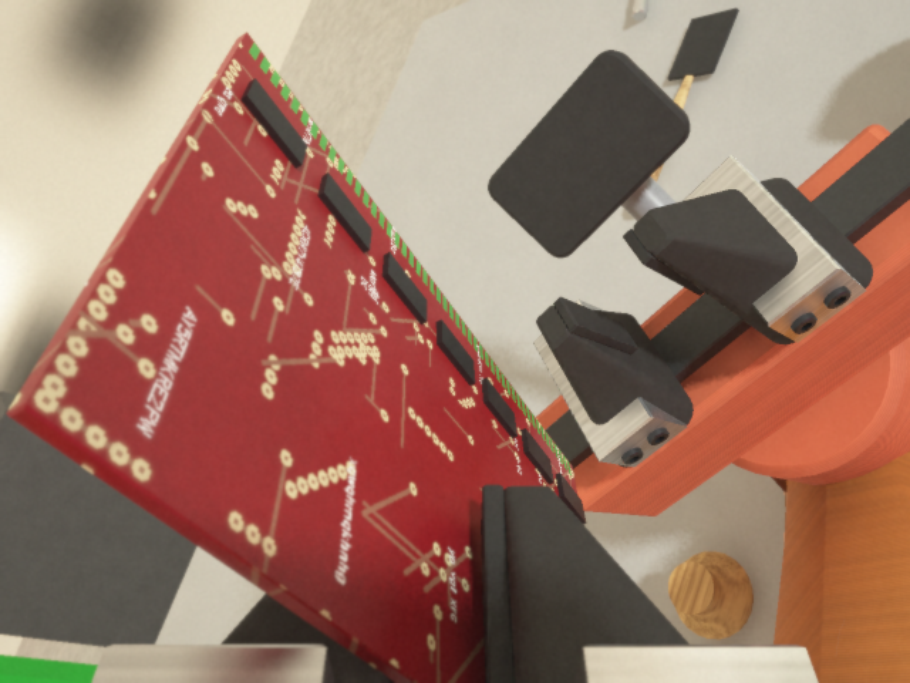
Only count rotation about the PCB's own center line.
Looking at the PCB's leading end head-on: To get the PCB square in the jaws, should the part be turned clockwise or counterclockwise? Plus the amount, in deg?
30° counterclockwise
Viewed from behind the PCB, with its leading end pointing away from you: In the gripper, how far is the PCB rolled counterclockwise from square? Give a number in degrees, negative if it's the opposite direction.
30
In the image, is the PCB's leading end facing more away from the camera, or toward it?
away
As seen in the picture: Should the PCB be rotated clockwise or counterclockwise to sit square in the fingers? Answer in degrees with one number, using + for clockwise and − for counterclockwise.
30
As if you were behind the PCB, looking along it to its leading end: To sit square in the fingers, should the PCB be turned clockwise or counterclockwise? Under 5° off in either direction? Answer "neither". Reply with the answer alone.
clockwise
